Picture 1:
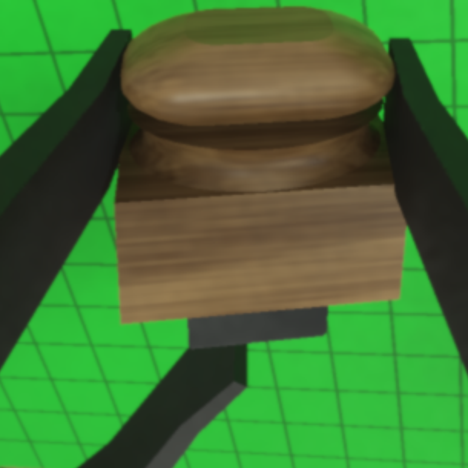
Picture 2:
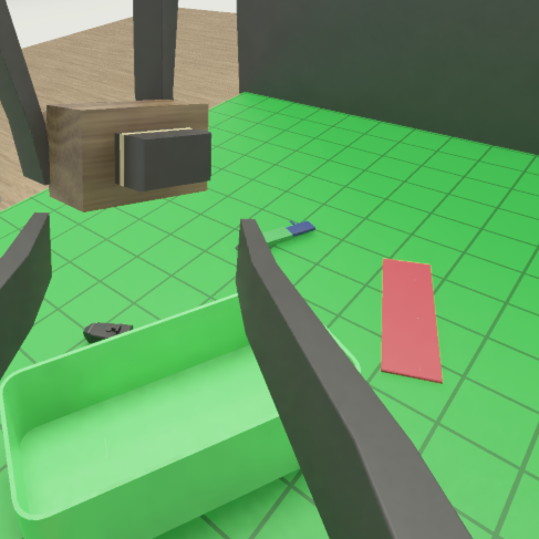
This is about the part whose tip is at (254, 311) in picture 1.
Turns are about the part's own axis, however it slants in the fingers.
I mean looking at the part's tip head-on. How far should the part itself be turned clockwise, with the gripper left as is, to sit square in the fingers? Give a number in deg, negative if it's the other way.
-9
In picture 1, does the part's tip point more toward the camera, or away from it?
away
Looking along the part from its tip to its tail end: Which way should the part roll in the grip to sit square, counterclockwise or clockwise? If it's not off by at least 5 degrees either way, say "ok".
counterclockwise
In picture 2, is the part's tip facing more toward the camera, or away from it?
toward
